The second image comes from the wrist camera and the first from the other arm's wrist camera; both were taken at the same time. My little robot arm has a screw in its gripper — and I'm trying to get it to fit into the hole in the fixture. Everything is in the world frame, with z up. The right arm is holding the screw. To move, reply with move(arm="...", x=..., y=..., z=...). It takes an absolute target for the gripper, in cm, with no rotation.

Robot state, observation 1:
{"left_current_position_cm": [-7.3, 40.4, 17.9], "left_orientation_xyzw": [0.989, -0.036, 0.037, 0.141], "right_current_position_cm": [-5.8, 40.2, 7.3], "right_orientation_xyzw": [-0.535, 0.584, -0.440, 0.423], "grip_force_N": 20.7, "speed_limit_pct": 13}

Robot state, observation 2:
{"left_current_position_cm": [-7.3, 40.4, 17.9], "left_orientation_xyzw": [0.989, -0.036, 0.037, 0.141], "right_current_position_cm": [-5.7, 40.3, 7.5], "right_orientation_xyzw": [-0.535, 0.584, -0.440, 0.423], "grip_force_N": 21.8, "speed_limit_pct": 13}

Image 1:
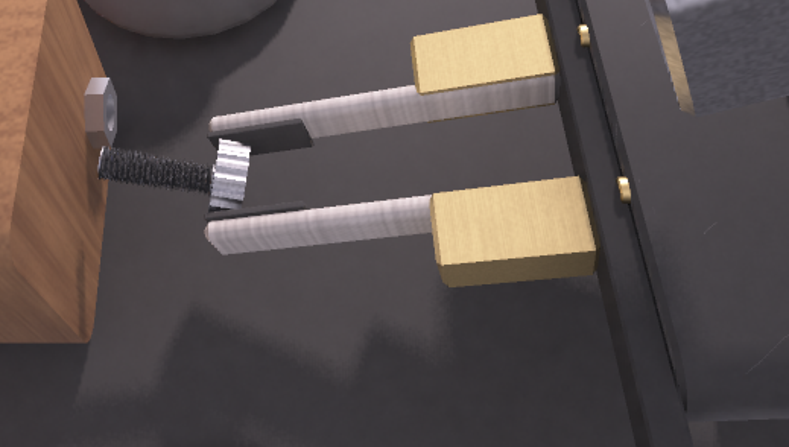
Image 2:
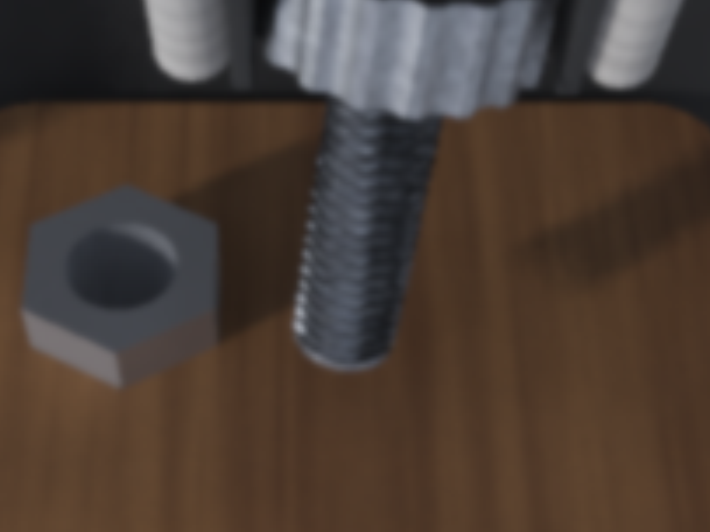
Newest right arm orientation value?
[-0.535, 0.584, -0.440, 0.423]

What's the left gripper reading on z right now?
17.9

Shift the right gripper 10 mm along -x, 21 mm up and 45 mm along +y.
move(arm="right", x=-6.7, y=44.8, z=9.6)
